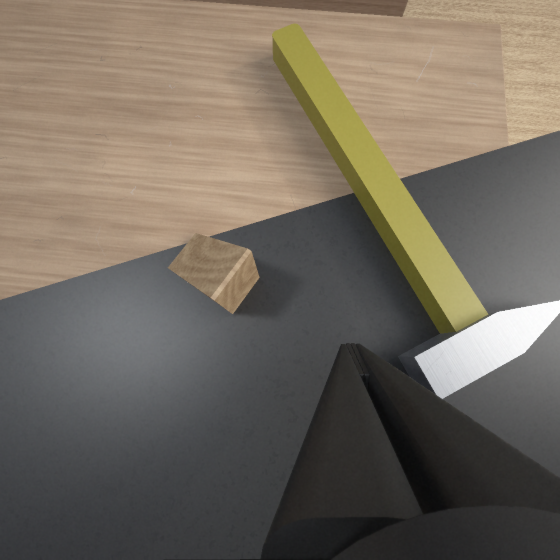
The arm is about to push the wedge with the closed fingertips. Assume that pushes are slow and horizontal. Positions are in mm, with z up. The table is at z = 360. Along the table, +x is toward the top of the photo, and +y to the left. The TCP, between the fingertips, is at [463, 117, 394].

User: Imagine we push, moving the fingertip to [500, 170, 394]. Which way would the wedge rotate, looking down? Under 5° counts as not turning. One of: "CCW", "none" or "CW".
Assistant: none

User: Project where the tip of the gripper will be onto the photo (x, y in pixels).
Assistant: [227, 275]

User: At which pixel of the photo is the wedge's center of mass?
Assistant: [217, 272]
